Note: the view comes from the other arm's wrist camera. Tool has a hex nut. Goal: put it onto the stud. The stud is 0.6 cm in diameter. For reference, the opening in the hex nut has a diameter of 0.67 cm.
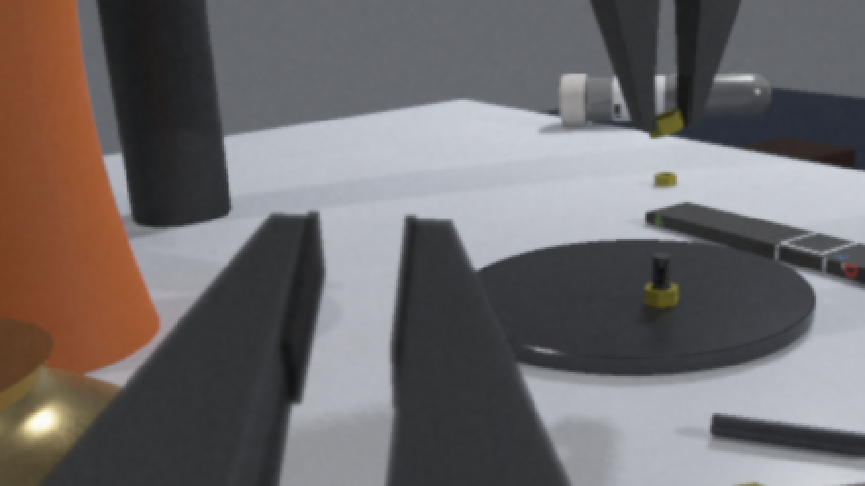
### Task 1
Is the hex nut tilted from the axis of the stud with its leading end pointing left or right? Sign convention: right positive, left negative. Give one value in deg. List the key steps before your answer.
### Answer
Leading end at (667, 131)
10 mm back along its center line: (655, 101)
If it were straight, that would be at (668, 98)
The difference has a component of 12.6 px left
At about 3.44 px/mm, that's 12.6 / 3.44 = 3.7 mm
Its top leans asin(3.7 / 10) = 22° that way, so its leading end points right
Answer: 22
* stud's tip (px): (661, 255)
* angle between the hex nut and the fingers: 22 degrees
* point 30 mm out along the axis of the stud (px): (662, 161)
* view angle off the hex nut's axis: 76 degrees
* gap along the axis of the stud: 39.7 mm
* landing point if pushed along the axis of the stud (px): (666, 257)
